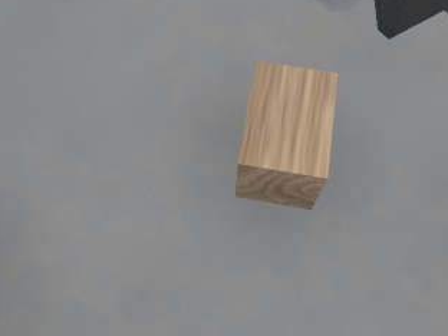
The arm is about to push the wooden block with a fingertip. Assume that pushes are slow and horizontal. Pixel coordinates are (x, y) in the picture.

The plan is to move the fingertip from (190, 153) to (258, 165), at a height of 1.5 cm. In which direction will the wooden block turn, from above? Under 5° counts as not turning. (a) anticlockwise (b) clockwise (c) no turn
a
